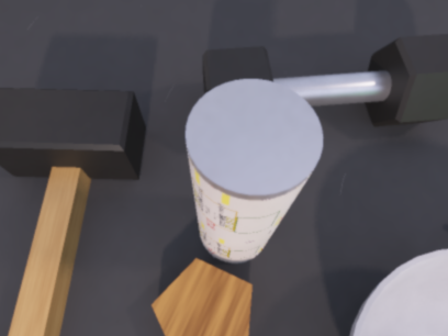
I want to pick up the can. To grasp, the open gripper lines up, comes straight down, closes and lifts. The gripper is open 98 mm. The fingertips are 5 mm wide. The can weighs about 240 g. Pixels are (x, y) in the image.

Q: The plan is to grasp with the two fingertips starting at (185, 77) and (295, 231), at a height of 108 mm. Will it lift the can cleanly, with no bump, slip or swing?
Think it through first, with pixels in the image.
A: Way in: clear.
The fingers overlap it by 26 mm from their tips.
Width at the pads: 54 mm
Once gripped, the pads press on it head-on.
Weight: about 240 g
Center of mass: (240, 197), 2 mm horizontally from the middle of where it's gripped
The pads can hold that.
Answer: Yes
